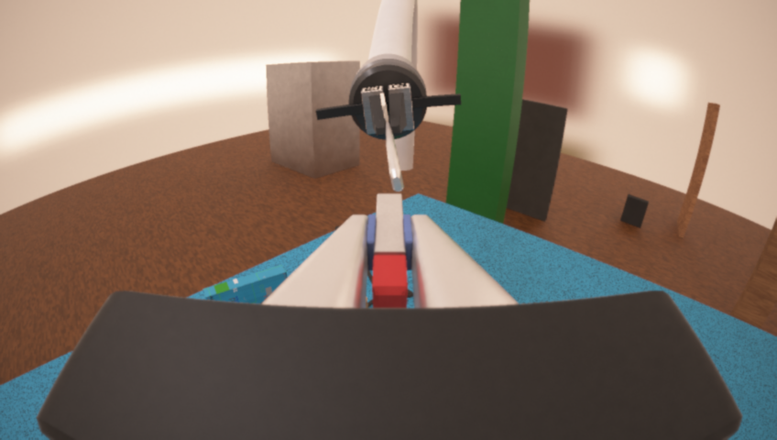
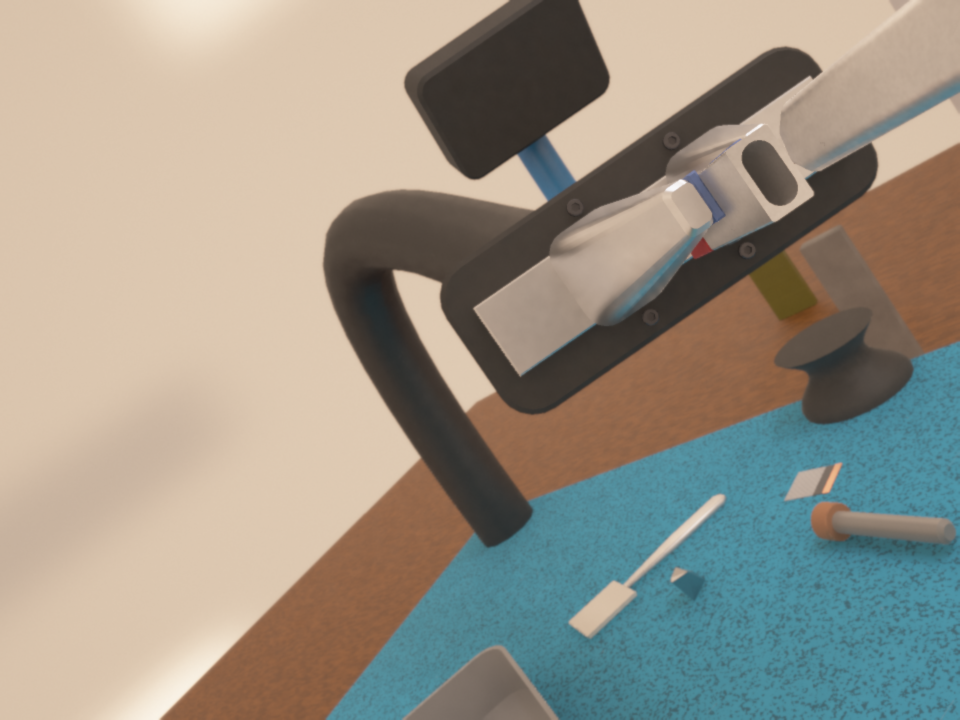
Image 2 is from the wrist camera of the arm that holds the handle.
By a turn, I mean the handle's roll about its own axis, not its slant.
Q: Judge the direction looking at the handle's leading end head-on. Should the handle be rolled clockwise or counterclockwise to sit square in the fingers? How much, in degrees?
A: 5° clockwise
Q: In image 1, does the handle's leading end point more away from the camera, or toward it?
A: toward
